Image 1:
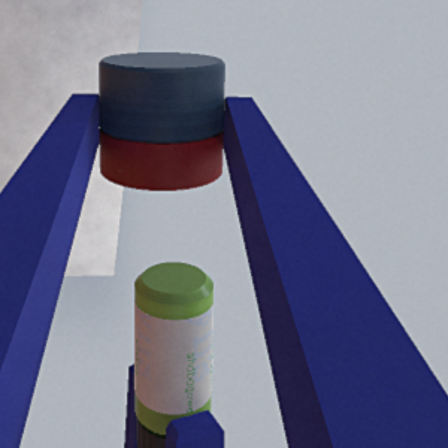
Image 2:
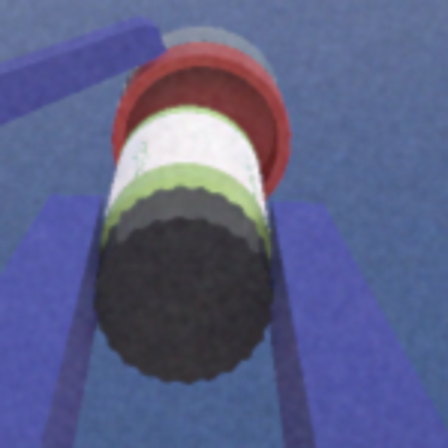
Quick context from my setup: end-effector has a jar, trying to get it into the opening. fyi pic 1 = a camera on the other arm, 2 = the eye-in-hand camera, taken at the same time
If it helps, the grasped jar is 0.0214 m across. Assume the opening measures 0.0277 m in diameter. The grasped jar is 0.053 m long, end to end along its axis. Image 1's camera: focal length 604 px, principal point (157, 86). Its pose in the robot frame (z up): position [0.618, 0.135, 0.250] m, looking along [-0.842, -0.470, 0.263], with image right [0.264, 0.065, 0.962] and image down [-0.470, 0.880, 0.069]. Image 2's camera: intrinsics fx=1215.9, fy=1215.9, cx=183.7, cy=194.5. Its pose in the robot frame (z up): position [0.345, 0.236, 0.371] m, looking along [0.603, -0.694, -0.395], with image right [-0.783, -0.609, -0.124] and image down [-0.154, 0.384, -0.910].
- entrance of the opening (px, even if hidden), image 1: (161, 170)
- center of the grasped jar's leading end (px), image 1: (174, 276)
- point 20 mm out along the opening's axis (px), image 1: (160, 242)
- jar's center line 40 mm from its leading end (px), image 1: (173, 408)
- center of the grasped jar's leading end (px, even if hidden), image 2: (188, 171)
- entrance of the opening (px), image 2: (201, 142)
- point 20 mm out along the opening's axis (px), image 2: (201, 173)
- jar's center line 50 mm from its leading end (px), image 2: (183, 290)
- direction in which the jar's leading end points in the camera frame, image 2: [0.01, -0.29, 0.96]
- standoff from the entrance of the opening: 29.5 mm
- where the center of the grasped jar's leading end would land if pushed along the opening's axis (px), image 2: (189, 125)
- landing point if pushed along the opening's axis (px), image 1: (175, 171)
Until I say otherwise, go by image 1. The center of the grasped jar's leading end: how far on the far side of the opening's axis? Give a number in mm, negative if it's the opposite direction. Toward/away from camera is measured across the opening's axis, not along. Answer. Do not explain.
-0.7
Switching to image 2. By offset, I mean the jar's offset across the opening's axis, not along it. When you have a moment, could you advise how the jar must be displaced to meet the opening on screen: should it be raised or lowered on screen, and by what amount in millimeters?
Lowered, 3.2 mm
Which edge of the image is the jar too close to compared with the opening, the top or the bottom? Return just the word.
top
